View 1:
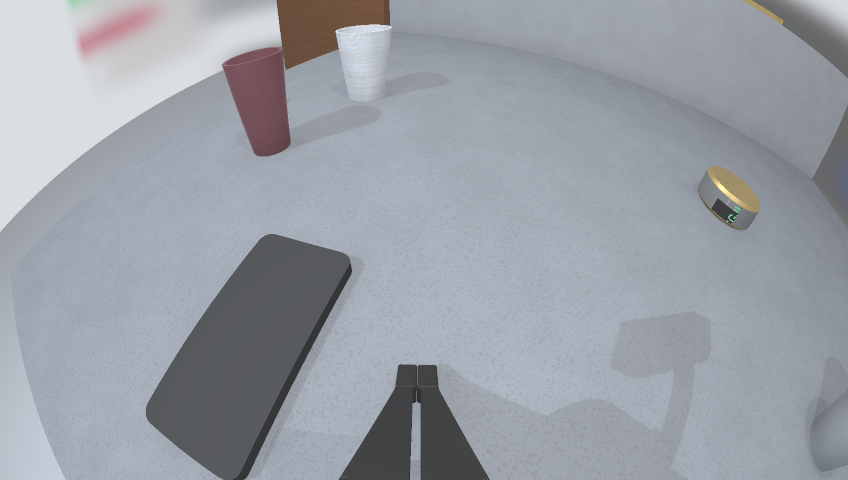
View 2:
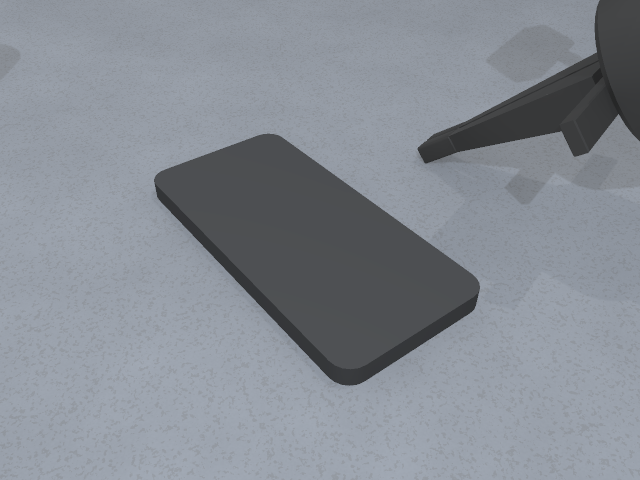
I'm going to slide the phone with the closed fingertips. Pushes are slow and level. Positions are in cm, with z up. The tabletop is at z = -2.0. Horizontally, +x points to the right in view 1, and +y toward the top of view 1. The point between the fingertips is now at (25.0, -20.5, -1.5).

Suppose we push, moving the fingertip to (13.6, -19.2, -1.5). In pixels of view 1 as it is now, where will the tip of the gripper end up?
(226, 334)

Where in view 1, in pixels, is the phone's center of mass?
(247, 339)

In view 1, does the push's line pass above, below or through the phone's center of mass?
Through it

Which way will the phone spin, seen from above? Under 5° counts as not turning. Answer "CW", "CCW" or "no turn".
no turn

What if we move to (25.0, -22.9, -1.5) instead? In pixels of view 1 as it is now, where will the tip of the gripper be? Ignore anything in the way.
(416, 417)
